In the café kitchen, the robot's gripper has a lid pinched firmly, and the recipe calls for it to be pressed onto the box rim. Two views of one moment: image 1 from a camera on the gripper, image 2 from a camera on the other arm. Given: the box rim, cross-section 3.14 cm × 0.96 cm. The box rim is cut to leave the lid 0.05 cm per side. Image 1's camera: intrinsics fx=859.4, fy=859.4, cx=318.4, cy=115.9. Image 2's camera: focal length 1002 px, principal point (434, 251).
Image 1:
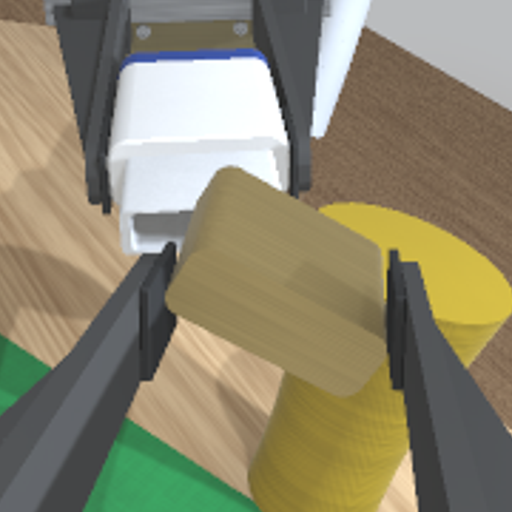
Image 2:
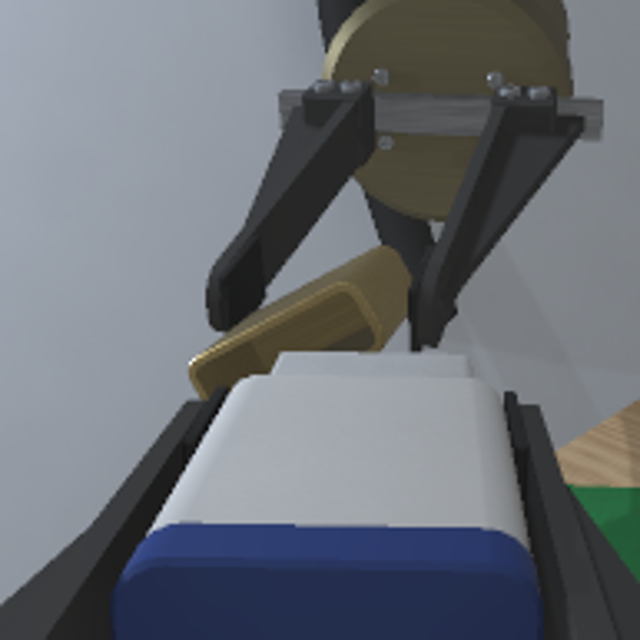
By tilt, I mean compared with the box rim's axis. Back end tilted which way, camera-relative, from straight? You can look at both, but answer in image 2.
Toward the camera.

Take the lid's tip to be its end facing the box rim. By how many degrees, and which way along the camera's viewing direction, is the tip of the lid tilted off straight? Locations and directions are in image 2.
5° away from the camera

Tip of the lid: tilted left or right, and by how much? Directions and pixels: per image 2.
Left by 10°

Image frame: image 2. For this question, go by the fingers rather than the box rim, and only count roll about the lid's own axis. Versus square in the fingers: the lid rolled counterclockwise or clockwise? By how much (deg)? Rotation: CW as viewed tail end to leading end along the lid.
31° clockwise

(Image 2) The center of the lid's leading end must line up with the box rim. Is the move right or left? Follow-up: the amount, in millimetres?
15.6 mm right

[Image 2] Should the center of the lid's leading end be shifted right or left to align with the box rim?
right

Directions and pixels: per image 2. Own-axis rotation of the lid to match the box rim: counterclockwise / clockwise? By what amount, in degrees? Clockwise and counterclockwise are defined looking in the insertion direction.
31° counterclockwise
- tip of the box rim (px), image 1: (203, 228)
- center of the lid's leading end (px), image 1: (289, 231)
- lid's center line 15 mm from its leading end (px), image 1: (283, 277)
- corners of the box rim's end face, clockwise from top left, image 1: (118, 212), (285, 201), (285, 244), (122, 255)
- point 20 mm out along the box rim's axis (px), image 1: (207, 291)
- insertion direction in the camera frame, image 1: [-0.15, -0.42, 0.90]
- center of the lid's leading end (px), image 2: (283, 357)
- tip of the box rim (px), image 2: (374, 380)
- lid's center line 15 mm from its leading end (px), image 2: (310, 330)
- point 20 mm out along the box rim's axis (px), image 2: (381, 344)
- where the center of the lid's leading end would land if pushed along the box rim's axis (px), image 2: (278, 368)
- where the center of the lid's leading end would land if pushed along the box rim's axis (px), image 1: (285, 215)

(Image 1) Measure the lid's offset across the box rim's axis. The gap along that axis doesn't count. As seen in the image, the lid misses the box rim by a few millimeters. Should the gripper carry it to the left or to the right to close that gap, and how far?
To the left, 15.9 mm

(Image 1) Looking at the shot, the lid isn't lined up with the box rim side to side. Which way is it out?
Right
